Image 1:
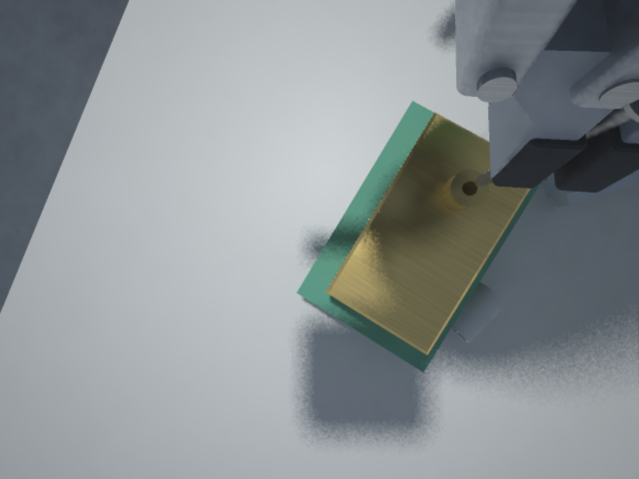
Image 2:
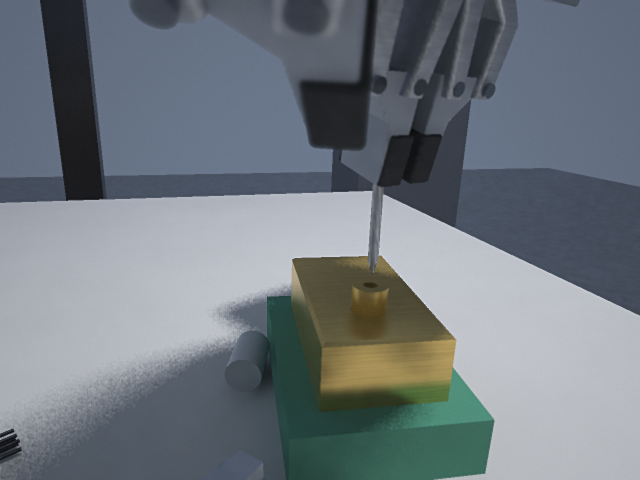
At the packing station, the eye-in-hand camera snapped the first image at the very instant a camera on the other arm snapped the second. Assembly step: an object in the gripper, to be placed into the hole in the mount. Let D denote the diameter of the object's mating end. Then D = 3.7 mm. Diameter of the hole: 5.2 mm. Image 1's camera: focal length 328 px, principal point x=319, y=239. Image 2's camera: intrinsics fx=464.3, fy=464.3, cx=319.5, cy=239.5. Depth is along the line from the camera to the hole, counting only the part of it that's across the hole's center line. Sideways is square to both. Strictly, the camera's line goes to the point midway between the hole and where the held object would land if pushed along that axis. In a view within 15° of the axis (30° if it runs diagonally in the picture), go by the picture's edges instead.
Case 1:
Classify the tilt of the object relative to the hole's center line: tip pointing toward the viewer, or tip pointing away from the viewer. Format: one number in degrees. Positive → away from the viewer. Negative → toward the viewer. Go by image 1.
0
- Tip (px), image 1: x=475, y=184
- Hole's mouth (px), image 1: x=469, y=188
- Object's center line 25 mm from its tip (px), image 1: x=512, y=165
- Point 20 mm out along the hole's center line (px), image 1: x=495, y=175
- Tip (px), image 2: x=371, y=274
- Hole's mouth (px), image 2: x=370, y=285
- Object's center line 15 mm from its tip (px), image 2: x=374, y=234
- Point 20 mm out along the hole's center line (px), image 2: x=374, y=231
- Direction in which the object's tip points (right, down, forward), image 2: [-0.03, 0.95, 0.30]
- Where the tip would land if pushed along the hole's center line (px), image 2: x=371, y=285
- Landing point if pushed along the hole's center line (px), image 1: x=470, y=186
